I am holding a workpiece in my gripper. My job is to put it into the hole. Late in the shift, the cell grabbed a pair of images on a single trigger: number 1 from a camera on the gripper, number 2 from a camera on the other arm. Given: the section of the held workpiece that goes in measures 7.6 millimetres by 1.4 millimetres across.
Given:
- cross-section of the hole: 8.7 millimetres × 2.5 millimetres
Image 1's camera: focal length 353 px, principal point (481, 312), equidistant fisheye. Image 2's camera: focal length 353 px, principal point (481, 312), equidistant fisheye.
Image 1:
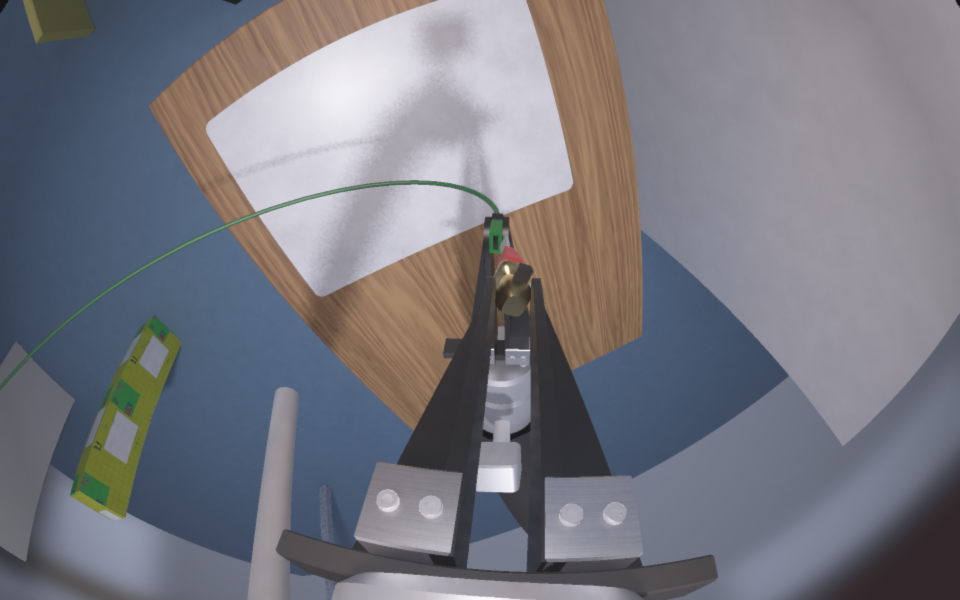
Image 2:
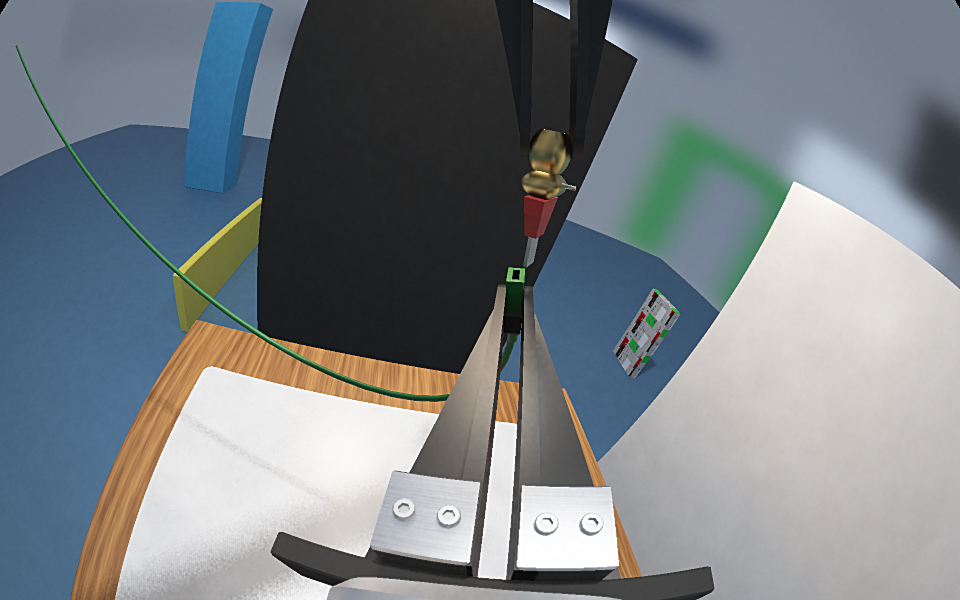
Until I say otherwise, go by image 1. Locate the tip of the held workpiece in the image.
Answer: (503, 241)

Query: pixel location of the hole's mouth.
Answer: (495, 242)

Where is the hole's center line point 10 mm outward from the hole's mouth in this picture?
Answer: (494, 253)

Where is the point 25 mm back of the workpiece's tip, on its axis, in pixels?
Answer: (508, 269)

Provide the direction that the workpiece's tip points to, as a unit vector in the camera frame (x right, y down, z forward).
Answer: [-0.04, -0.67, 0.74]

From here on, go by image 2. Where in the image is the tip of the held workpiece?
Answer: (528, 264)

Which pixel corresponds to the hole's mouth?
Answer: (516, 274)

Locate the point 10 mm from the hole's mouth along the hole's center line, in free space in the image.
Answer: (517, 249)

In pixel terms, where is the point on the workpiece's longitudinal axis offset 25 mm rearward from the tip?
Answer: (540, 201)

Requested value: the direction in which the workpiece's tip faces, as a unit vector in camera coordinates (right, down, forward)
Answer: [-0.13, 0.85, 0.52]

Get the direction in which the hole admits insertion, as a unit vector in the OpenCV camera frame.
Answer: [-0.01, 0.86, 0.51]

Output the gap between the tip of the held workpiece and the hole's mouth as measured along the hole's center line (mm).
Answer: 3 mm

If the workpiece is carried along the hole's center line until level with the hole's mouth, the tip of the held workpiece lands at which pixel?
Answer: (527, 272)

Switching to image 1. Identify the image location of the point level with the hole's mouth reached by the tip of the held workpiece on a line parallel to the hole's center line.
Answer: (504, 237)

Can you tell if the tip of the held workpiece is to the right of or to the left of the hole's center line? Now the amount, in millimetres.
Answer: right, 4 mm

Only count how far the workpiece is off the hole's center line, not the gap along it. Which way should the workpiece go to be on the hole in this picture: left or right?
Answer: left

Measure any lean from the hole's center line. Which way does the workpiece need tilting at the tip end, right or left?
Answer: Right

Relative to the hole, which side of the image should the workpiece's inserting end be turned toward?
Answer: Right

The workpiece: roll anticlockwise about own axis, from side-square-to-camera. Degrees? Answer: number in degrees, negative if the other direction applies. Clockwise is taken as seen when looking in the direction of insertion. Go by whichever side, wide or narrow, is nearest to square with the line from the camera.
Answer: -30

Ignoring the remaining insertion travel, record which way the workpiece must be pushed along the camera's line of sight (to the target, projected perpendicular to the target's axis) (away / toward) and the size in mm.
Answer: Away, 4 mm

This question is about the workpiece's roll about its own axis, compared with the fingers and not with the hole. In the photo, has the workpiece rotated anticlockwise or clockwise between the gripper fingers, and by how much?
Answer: It has rotated 21° clockwise between the fingers.

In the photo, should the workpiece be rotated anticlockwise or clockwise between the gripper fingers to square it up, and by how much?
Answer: It should be rotated 21° anticlockwise between the fingers.

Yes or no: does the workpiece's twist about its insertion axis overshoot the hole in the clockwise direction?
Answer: Yes

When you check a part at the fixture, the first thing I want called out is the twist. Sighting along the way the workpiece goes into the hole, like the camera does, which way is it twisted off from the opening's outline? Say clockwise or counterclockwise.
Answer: clockwise
